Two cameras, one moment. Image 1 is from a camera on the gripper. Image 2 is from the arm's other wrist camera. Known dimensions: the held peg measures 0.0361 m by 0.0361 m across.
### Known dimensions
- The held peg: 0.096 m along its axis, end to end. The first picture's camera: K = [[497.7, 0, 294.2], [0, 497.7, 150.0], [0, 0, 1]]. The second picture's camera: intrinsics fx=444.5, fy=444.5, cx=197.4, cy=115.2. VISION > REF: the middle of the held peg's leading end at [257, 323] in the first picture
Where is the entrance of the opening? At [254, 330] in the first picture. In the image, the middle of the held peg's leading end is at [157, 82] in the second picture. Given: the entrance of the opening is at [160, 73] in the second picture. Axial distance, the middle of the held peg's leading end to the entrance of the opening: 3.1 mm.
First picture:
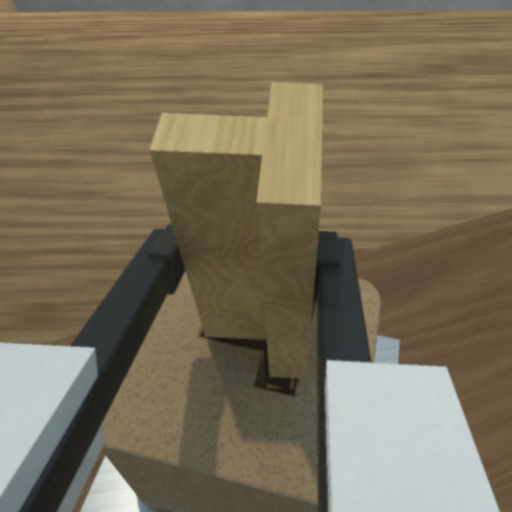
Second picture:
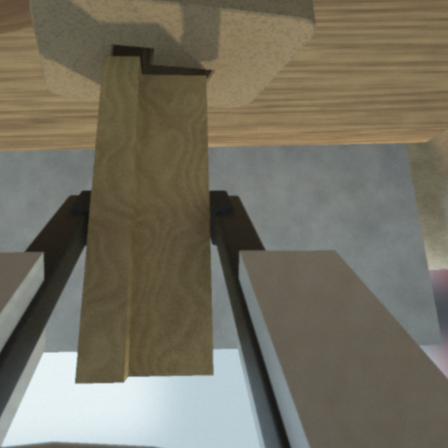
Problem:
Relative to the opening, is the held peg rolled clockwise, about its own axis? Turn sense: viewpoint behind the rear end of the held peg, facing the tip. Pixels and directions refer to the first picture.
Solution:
no

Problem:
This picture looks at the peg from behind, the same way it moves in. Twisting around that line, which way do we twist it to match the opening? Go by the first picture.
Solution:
Clockwise.

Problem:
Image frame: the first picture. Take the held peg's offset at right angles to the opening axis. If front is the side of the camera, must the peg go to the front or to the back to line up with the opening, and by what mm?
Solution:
To the front, 0.8 mm.

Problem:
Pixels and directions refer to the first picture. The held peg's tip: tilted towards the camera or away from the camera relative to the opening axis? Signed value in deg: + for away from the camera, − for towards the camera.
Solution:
5

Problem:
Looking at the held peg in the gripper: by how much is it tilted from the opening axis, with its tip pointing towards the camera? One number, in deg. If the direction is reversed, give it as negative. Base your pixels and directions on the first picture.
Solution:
-5
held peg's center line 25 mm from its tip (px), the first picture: [254, 290]
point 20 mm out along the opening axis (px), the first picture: [251, 300]
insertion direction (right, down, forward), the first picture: [0.00, 0.74, 0.67]
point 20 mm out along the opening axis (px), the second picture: [160, 123]
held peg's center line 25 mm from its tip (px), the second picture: [156, 144]
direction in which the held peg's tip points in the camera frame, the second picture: [-0.01, -0.91, 0.42]
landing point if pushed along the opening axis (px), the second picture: [157, 75]
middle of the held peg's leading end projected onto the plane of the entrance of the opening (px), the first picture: [258, 327]

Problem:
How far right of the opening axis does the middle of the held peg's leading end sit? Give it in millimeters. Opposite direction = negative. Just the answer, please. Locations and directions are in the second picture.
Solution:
-1.1

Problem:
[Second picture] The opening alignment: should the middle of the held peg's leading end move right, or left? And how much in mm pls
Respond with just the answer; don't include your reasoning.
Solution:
1.1 mm right
